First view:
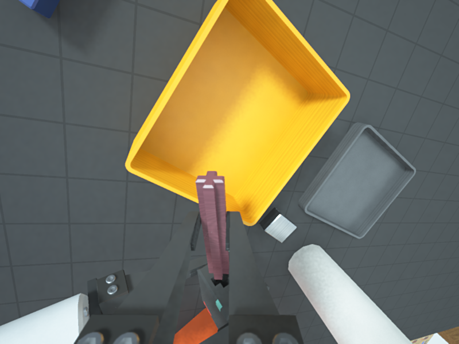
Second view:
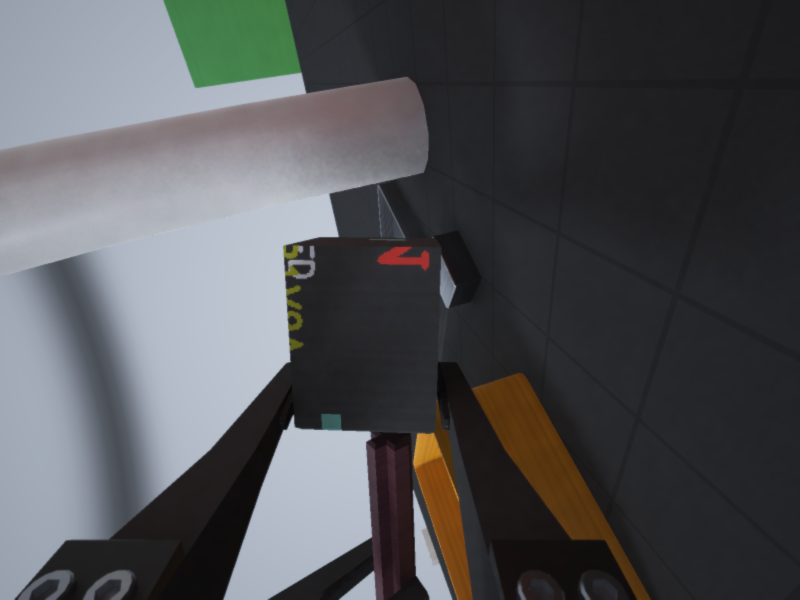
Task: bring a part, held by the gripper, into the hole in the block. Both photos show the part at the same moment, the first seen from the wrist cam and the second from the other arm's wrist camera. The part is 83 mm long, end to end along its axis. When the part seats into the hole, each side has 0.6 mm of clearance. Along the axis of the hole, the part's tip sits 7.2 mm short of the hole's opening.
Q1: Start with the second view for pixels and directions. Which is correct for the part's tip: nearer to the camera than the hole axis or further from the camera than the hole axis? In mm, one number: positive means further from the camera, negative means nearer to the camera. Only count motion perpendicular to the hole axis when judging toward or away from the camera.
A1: -0.9
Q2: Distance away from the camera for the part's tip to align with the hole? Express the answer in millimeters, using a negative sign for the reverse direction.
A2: 0.9
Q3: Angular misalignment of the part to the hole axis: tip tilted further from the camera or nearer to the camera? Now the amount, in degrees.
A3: further, 0.3°
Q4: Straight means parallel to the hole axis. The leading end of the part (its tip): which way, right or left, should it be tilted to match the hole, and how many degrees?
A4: Right, 2.5°
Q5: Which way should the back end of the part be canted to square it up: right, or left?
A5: It should be canted left.
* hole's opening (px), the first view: [221, 276]
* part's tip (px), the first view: [219, 270]
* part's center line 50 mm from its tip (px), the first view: [214, 222]
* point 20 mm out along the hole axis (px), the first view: [220, 261]
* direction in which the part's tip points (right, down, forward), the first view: [0.03, 0.82, 0.57]
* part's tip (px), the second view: [388, 435]
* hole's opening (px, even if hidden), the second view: [384, 413]
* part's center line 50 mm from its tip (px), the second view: [394, 562]
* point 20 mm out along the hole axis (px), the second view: [384, 468]
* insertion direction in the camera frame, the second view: [0.01, -0.97, -0.22]
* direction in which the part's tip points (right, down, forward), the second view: [-0.04, -0.97, -0.22]
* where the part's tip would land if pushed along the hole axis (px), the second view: [388, 414]
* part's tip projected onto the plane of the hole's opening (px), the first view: [219, 275]
